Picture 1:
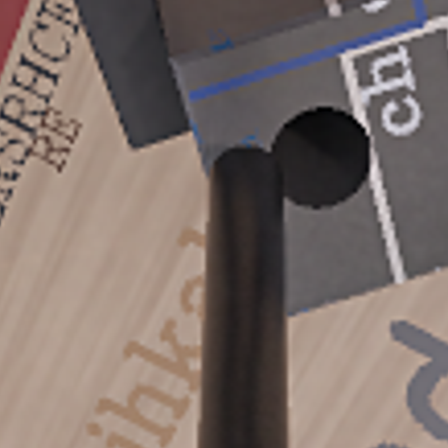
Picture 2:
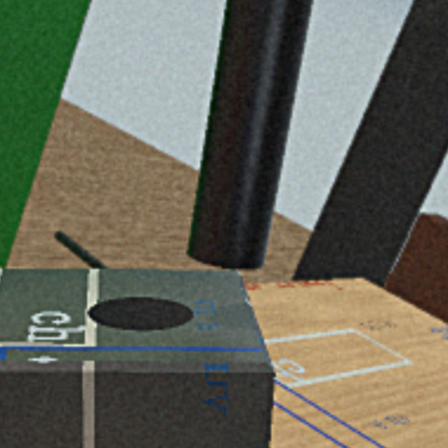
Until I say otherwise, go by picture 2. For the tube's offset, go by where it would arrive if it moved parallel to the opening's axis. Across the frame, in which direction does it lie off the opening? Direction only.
right

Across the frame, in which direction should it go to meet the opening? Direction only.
left

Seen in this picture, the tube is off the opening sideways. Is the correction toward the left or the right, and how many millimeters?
Toward the left, 9.1 mm

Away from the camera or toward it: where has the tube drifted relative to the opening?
Toward it

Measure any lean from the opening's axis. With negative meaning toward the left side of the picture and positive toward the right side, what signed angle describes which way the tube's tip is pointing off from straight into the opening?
-7°
